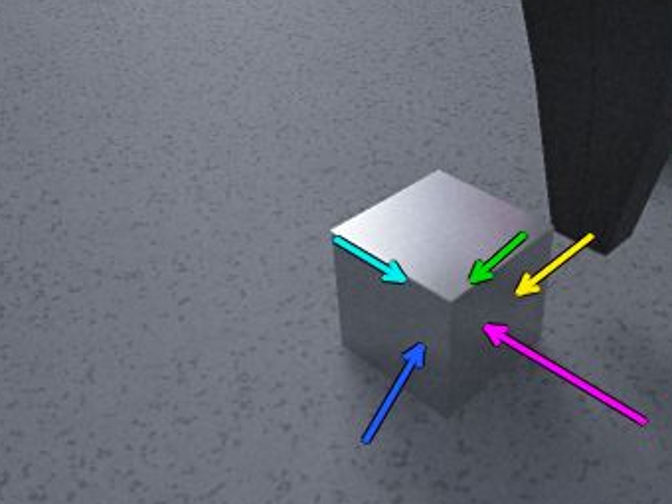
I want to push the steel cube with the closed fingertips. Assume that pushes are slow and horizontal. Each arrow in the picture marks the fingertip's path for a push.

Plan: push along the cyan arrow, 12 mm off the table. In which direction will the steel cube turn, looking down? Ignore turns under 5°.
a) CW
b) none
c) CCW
b

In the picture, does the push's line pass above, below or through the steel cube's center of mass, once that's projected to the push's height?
Through it

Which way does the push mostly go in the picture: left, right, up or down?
right

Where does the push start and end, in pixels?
From (336, 239) to (402, 278)
